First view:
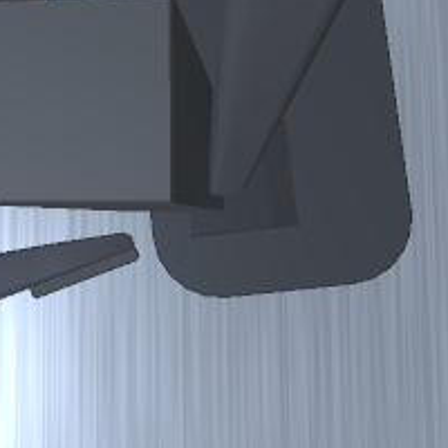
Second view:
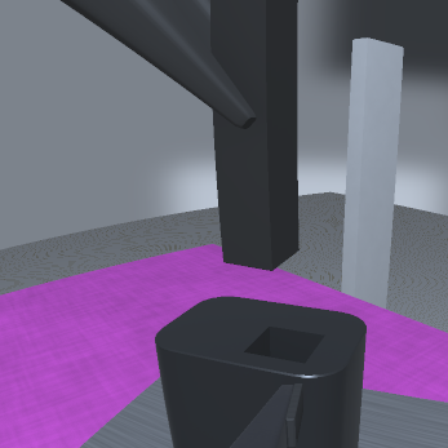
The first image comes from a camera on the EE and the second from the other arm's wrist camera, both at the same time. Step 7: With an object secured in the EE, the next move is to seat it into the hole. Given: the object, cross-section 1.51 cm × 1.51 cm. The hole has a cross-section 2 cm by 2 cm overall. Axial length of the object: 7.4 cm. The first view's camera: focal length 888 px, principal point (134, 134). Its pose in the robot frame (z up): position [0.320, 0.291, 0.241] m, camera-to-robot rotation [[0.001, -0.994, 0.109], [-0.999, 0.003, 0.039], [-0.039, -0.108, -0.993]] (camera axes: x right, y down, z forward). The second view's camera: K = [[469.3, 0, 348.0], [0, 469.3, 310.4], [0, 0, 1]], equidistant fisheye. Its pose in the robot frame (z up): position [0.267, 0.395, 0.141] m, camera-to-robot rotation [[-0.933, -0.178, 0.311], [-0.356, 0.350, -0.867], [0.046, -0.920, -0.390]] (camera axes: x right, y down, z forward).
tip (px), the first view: (174, 162)
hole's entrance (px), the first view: (238, 178)
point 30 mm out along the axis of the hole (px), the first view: (253, 166)
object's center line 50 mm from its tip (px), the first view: (121, 130)
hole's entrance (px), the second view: (285, 343)
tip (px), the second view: (262, 256)
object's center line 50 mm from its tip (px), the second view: (255, 66)
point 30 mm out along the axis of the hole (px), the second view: (285, 251)
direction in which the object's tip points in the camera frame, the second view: [-0.02, 0.87, 0.49]
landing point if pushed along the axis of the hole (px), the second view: (264, 359)
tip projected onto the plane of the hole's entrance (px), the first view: (173, 175)
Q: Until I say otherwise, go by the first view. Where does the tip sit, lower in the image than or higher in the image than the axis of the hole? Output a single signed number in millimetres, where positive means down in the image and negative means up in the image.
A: -1
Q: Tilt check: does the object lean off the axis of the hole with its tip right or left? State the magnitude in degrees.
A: right, 6°
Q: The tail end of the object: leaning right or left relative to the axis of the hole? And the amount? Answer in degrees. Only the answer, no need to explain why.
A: left, 6°
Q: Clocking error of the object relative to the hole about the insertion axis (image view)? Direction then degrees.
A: CW 6 deg
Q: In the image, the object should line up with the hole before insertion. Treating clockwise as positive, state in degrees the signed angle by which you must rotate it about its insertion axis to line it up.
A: -6°
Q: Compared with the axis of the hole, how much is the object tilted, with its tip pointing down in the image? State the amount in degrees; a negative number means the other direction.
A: -1
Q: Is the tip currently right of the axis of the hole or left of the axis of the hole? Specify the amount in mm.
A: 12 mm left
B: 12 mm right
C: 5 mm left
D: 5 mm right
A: A
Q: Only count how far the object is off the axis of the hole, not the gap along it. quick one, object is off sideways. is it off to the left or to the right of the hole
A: to the left
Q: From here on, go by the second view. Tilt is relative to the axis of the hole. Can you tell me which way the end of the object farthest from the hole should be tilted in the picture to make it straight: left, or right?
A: Right
